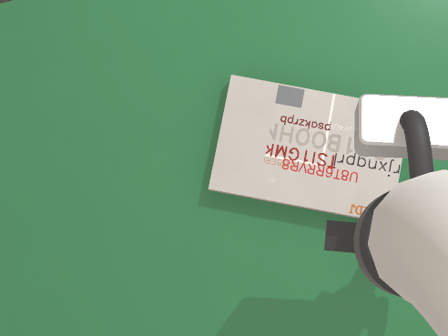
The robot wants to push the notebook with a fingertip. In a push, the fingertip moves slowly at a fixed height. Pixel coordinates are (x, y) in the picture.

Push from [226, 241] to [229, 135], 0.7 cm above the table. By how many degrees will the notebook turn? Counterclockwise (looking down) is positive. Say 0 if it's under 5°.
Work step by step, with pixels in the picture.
In the picture, it goes mostly up.
The center of mass is at [309, 149].
The push's line passes left of the center of mass.
Pushing up, left of the center of mass, turns it clockwise.
Answer: -27
